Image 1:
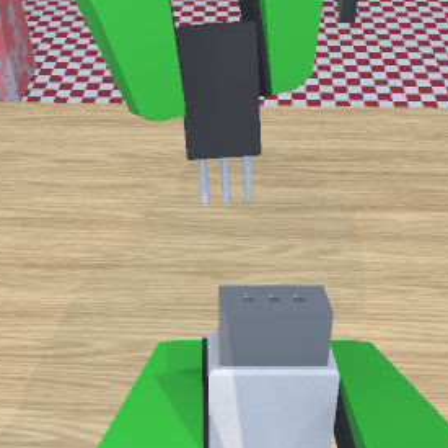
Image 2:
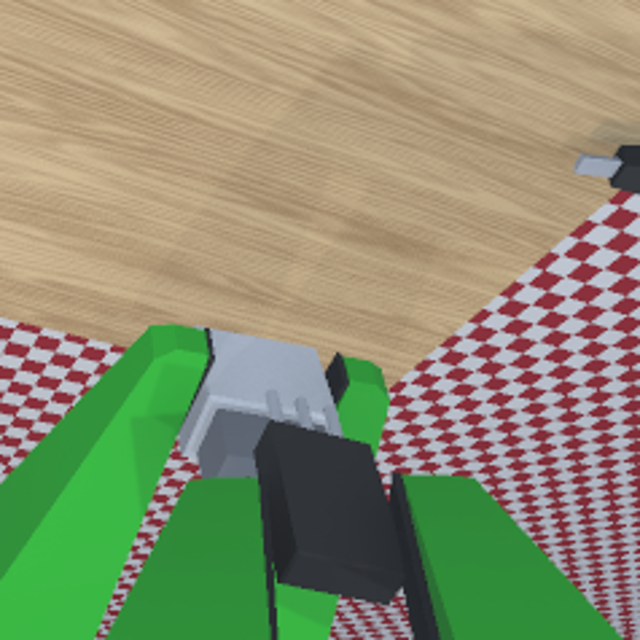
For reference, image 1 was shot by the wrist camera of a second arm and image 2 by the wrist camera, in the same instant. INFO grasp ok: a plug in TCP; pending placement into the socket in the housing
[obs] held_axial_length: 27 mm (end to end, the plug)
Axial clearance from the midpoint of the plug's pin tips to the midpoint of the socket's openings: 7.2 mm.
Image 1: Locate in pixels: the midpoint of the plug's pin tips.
(227, 201)

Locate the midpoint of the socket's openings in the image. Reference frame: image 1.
(273, 298)

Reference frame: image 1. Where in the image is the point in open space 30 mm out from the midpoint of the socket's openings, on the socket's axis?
(287, 76)

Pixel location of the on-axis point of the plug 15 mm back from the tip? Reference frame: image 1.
(221, 106)

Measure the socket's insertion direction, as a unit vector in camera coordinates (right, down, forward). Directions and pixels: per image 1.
[0.00, 0.88, 0.47]

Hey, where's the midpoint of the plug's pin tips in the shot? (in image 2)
(300, 401)

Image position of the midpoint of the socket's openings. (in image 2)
(272, 485)

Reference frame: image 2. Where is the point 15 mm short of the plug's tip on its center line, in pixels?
(323, 494)

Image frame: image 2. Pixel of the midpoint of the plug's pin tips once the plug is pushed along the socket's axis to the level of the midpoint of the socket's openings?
(288, 359)

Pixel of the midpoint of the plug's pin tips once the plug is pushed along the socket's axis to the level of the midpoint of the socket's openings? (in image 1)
(226, 242)

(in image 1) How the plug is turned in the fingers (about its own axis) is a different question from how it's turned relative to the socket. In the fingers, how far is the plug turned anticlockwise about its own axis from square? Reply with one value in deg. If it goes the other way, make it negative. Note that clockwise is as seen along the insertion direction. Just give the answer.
-22

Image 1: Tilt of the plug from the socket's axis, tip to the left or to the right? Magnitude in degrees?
5° right

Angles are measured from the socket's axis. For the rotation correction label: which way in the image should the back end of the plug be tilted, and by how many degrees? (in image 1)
Right, 5°

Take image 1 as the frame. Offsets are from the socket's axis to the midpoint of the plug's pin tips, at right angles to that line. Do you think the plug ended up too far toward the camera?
No

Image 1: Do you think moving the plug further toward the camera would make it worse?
No

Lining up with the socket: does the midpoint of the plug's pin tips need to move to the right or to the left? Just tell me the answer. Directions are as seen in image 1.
Right
